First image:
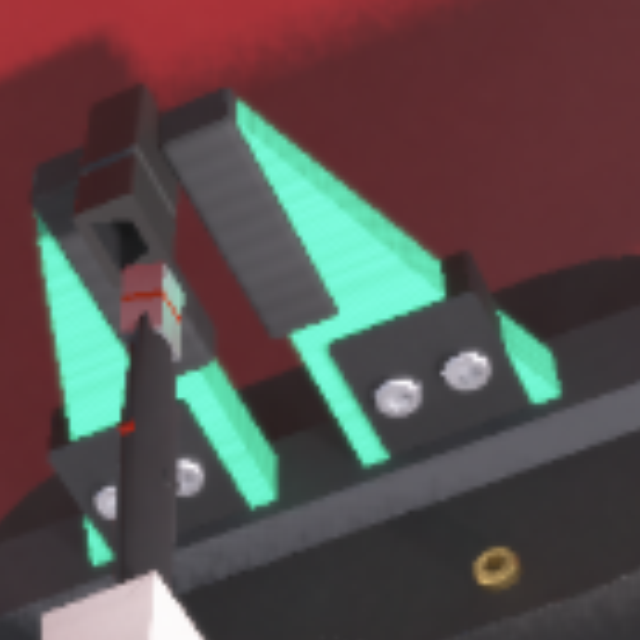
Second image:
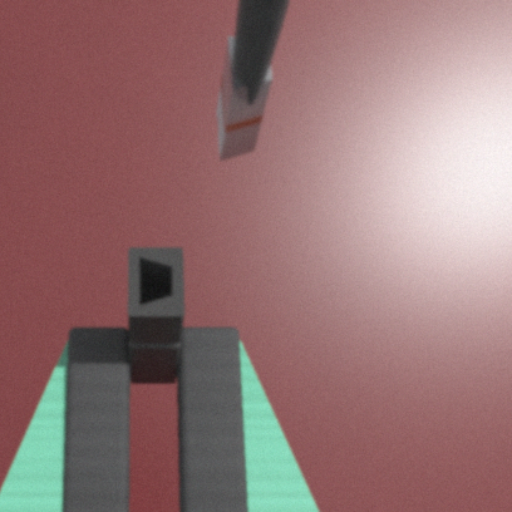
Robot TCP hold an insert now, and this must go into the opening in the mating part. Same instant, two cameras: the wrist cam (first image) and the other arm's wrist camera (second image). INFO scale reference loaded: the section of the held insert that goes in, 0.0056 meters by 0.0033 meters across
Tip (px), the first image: [156, 282]
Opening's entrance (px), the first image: [122, 242]
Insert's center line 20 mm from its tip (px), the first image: [149, 429]
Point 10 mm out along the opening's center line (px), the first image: [116, 300]
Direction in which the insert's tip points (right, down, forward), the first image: [0.01, -0.51, 0.86]
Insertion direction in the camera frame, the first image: [0.03, -0.48, 0.88]
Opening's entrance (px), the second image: [156, 280]
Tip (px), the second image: [235, 137]
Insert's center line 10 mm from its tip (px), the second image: [251, 59]
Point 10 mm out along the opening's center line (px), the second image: [157, 234]
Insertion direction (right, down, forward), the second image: [0.00, 0.40, 0.92]
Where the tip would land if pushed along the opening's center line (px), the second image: [215, 243]
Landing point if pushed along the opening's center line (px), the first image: [166, 172]
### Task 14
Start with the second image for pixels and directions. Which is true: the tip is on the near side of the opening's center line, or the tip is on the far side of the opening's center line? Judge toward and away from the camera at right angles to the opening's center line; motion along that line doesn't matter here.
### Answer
Far side
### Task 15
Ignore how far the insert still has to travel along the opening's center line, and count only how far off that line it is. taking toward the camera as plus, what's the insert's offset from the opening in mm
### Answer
-6 mm
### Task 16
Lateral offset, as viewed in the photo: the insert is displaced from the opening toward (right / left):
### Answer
Right
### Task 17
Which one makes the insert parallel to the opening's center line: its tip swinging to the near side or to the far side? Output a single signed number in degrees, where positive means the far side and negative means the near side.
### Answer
-2
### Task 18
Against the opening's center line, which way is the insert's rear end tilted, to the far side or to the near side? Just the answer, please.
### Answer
Near side
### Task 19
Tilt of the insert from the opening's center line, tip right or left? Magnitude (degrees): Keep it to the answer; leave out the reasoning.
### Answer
1° left
